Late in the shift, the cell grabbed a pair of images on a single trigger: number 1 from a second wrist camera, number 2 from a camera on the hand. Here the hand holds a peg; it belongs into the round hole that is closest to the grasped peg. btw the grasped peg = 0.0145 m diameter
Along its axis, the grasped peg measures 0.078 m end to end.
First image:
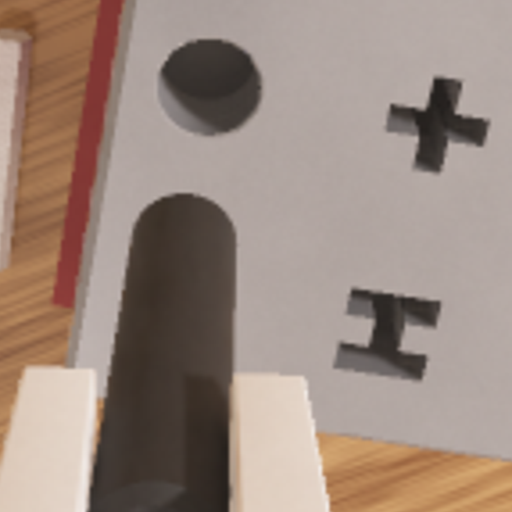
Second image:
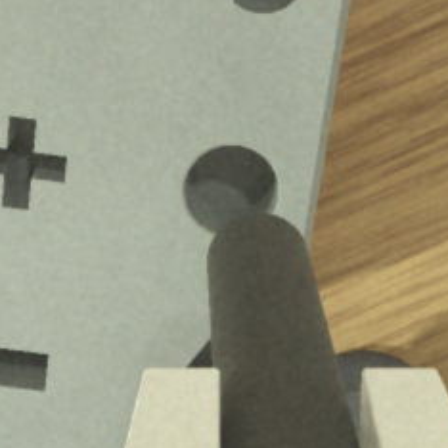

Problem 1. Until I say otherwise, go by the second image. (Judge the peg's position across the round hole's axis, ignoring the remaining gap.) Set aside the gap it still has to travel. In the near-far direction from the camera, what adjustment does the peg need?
Move it farther from the camera.
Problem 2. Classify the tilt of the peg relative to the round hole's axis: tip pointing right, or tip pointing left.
left
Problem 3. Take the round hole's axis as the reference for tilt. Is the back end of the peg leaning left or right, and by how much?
Right, 2°
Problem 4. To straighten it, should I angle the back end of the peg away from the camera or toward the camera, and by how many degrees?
Toward the camera, 2 degrees
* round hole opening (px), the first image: (208, 88)
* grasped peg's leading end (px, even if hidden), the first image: (184, 237)
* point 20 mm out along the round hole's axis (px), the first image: (209, 134)
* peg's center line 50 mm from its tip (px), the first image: (167, 415)
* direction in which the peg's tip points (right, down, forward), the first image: [0.04, -0.36, 0.93]
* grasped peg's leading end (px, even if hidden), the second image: (257, 257)
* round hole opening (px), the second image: (231, 191)
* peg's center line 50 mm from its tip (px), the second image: (281, 412)
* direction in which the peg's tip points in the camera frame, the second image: [-0.03, -0.37, 0.93]
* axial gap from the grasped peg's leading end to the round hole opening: 48.7 mm
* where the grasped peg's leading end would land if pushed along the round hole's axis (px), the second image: (251, 170)
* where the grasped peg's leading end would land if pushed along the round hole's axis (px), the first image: (186, 110)
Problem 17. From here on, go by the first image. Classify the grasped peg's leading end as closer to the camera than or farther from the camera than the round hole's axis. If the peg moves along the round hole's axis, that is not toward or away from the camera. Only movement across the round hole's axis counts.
farther
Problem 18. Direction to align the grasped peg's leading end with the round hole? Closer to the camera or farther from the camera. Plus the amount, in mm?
closer, 3.7 mm
